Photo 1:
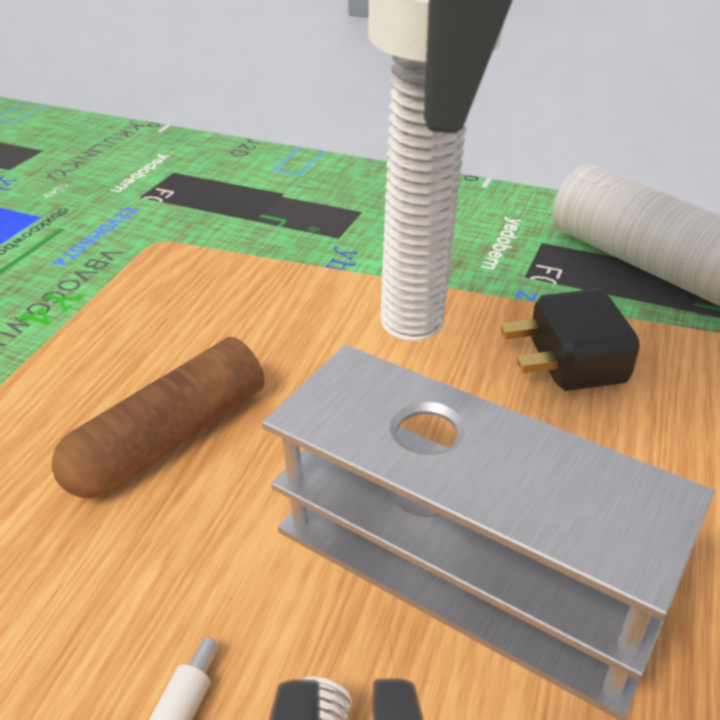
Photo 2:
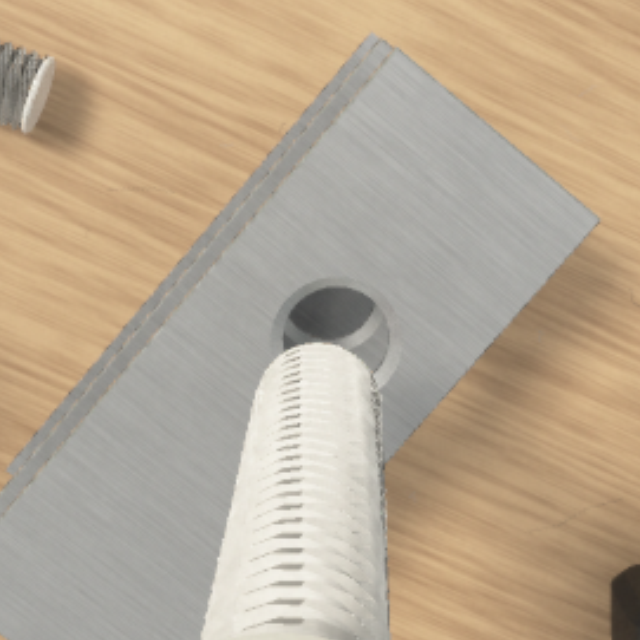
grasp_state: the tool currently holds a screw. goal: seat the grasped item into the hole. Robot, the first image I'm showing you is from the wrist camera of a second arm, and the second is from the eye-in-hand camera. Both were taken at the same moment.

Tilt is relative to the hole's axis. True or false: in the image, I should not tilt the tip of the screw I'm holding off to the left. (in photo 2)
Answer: False
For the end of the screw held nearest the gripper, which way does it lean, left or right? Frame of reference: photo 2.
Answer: left
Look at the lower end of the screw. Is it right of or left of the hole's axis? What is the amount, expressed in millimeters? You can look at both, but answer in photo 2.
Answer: left, 3.6 mm
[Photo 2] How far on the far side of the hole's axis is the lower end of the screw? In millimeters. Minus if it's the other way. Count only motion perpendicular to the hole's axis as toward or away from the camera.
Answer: -6.3
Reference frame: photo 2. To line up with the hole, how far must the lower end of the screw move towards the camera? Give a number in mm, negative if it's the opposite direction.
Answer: -6.3
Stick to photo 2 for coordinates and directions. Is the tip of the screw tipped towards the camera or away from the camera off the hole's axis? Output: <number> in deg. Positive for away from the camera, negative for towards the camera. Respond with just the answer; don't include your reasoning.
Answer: -1
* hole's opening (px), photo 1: [427, 427]
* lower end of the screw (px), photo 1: [411, 321]
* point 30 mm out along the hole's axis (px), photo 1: [430, 346]
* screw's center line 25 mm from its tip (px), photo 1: [418, 237]
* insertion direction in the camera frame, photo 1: [0.03, 0.77, 0.64]
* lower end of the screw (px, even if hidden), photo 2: [318, 399]
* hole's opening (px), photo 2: [336, 341]
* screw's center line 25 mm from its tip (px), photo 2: [310, 491]
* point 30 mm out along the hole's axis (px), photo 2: [347, 408]
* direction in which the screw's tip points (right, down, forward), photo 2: [0.05, -0.19, 0.98]
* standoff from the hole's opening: 42.1 mm
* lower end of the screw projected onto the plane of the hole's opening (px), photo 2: [309, 307]
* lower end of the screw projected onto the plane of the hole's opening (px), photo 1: [409, 440]
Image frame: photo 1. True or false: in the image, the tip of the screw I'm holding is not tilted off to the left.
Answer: False
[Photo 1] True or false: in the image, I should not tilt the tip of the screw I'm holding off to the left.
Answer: True
